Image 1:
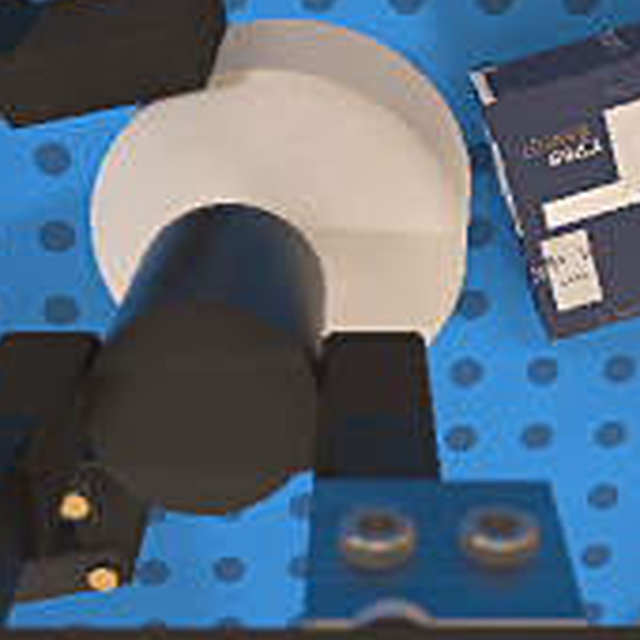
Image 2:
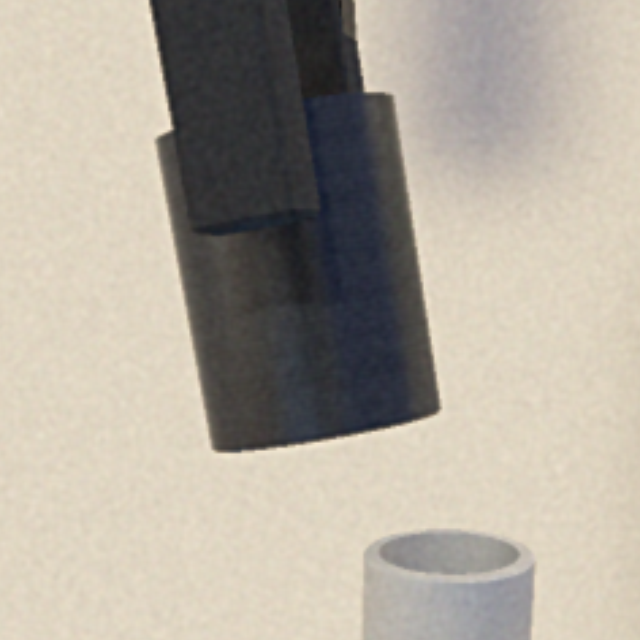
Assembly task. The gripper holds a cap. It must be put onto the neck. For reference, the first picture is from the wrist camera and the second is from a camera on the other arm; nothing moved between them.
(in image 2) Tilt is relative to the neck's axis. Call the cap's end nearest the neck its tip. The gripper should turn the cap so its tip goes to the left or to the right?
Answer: So the tip goes to the left.
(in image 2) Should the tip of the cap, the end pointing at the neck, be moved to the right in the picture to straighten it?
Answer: No
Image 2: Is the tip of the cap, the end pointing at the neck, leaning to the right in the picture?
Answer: Yes
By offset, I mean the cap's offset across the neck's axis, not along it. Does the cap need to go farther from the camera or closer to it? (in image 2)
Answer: Closer to the camera, by 3 mm.
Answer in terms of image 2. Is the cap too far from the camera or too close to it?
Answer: Too far from the camera, by 3 mm.
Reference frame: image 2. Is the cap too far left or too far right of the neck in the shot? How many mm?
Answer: Left, 12 mm
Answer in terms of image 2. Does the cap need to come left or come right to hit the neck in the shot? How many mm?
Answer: Right, 12 mm
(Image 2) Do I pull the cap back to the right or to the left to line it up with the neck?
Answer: right
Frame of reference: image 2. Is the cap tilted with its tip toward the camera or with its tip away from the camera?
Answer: It's tilted 8° with its tip toward the camera.
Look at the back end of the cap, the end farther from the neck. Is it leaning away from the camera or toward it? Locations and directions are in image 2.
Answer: Away
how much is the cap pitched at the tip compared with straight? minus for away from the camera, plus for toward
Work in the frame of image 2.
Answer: +8°
